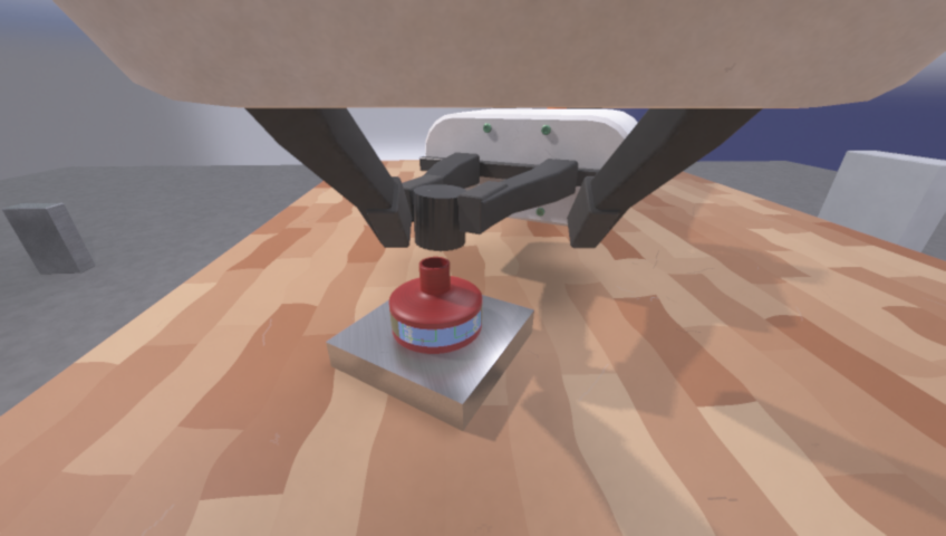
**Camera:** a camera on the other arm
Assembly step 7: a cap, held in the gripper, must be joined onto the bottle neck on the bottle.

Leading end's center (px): (440, 241)
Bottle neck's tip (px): (434, 262)
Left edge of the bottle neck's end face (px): (418, 263)
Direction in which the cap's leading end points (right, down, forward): [-0.05, 0.90, 0.44]
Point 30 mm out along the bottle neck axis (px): (431, 195)
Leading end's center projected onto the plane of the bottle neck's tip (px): (441, 267)
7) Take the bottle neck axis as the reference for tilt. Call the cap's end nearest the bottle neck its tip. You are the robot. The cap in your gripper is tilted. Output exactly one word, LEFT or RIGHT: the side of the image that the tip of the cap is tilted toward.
LEFT
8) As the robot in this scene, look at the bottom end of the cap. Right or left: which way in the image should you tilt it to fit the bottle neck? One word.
right
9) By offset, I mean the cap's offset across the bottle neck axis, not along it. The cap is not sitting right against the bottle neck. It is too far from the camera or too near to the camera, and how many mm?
Too near to the camera, by 5.1 mm.
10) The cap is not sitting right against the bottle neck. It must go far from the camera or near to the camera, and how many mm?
Far from the camera, by 5.1 mm.
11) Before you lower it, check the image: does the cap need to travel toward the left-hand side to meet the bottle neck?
Yes
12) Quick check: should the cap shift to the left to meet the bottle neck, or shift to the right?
It should shift to the left.
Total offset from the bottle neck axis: 5.8 mm
